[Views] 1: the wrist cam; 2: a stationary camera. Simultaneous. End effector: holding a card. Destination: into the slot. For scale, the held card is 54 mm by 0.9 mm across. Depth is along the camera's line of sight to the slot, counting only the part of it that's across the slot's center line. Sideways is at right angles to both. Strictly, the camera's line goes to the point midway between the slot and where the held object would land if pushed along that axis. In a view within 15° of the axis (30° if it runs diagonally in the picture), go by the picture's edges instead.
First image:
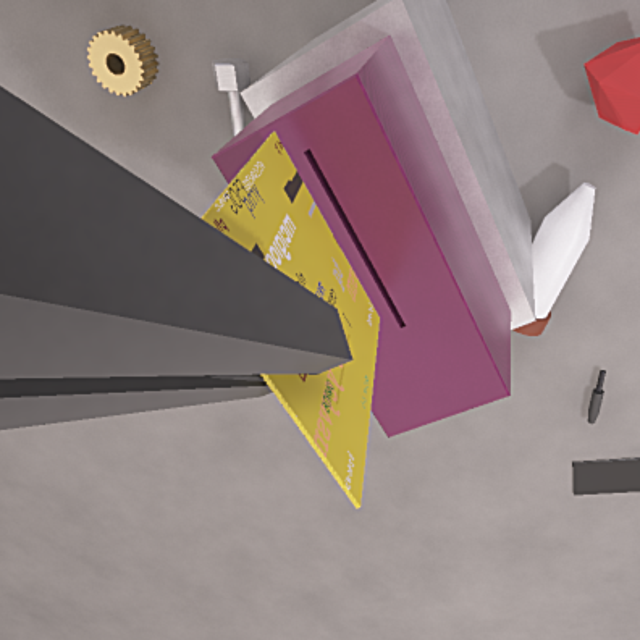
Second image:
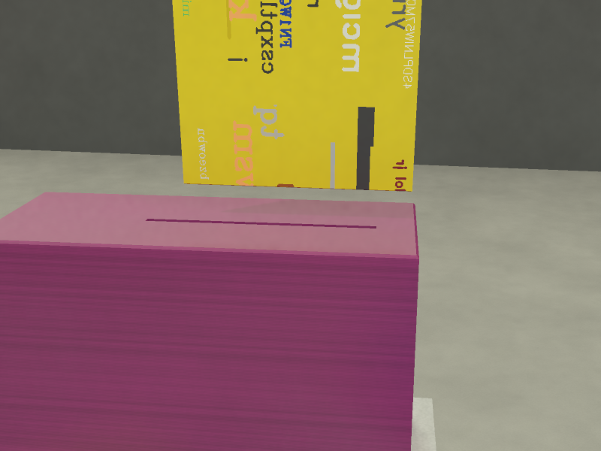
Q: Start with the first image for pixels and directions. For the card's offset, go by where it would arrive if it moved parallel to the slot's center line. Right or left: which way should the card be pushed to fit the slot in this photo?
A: It should be pushed to the right.
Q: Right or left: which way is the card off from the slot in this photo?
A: It's off to the left.
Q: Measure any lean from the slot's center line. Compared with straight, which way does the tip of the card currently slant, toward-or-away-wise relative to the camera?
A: Away from the camera
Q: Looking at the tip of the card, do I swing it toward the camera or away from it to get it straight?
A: Toward
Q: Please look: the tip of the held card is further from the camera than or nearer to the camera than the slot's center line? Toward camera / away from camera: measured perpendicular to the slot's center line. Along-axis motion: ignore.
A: nearer
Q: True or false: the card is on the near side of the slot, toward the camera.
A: True
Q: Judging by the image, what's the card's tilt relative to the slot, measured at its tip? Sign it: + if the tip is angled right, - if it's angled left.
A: -4°
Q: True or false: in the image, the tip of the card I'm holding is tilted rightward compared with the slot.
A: False
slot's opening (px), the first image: (358, 245)
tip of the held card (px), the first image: (330, 232)
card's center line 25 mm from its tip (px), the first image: (319, 266)
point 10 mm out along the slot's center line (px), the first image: (352, 260)
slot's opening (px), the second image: (259, 223)
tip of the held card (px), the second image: (296, 187)
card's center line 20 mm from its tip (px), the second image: (296, 104)
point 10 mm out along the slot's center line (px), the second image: (259, 182)
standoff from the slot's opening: 8.5 mm
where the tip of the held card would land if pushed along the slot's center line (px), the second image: (296, 222)
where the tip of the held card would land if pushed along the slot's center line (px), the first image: (336, 221)
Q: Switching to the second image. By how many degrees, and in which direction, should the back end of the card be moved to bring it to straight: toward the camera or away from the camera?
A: 7°, away from the camera
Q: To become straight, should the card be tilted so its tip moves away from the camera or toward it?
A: It should be tilted so its tip moves toward the camera.
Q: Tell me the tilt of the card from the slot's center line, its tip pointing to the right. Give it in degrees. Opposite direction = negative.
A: 1
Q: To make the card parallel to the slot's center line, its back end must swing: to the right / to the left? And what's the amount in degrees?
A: 1° right
